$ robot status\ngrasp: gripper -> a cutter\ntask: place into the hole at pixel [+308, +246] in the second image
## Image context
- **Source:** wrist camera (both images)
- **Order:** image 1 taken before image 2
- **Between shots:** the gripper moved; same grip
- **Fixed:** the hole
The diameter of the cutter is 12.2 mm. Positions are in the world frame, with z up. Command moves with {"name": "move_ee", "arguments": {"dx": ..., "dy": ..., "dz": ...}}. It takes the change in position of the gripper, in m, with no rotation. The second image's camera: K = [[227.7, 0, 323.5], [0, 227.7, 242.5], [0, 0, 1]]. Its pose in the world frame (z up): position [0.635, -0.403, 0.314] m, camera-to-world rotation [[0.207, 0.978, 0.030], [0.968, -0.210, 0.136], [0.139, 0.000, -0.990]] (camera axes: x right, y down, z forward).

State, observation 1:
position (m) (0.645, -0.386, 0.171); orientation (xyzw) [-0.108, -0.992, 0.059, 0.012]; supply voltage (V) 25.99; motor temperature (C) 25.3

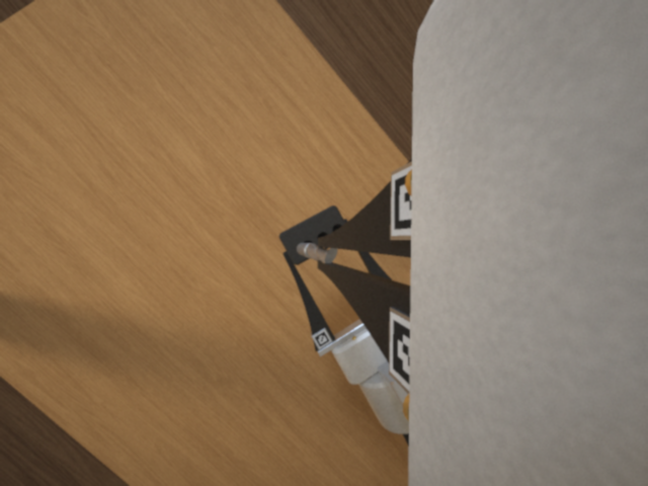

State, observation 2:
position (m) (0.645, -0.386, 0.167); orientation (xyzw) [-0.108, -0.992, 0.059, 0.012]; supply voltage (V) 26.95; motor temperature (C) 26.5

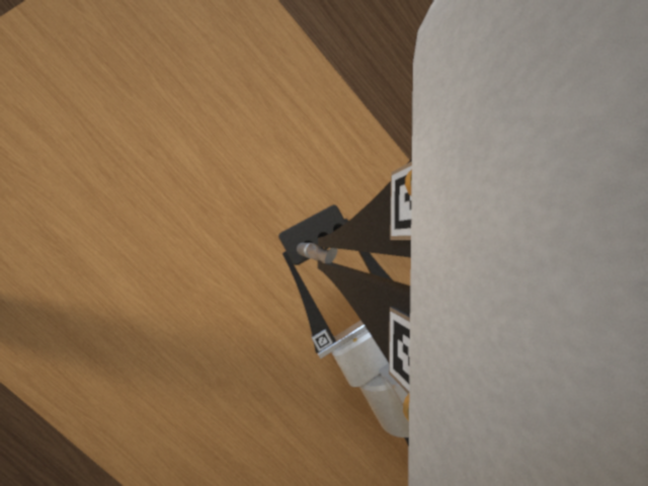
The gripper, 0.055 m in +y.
{"name": "move_ee", "arguments": {"dx": 0.000, "dy": 0.055, "dz": 0.000}}
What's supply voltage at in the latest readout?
26.95 V
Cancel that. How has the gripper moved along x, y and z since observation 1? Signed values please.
(0.000, 0.000, -0.004)
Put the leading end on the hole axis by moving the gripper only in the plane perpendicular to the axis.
{"name": "move_ee", "arguments": {"dx": -0.002, "dy": 0.006, "dz": 0.000}}
